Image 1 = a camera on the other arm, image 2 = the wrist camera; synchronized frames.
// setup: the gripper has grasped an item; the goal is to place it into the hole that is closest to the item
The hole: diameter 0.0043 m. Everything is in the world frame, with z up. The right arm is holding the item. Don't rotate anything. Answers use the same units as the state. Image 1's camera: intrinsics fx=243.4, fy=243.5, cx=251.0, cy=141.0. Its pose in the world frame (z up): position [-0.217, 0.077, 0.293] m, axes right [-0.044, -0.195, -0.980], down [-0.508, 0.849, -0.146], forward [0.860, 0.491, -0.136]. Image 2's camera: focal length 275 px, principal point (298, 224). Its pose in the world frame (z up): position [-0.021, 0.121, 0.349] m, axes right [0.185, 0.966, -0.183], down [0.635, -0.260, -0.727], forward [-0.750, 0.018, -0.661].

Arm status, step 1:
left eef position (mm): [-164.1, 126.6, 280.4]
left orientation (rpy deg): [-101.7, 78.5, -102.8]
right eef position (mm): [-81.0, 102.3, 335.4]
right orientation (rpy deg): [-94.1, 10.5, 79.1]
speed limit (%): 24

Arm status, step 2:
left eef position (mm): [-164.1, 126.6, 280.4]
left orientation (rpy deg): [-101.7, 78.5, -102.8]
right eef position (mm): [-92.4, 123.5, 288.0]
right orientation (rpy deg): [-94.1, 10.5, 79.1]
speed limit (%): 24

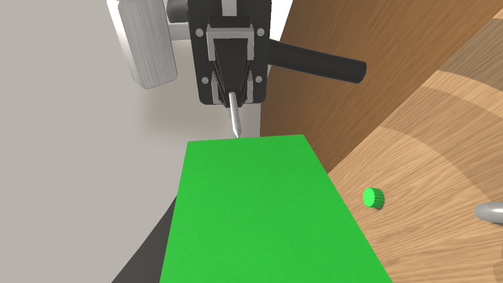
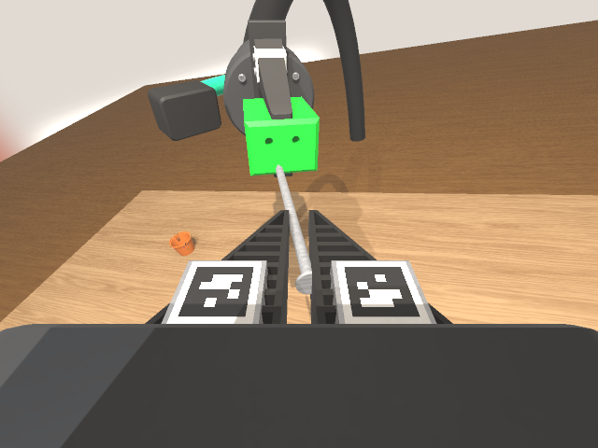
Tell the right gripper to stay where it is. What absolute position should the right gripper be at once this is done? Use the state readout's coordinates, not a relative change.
[-92.4, 123.5, 288.0]
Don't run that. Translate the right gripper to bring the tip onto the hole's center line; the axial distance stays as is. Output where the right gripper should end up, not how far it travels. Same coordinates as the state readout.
[-92.7, 122.1, 292.3]
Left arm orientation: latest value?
[-101.7, 78.5, -102.8]
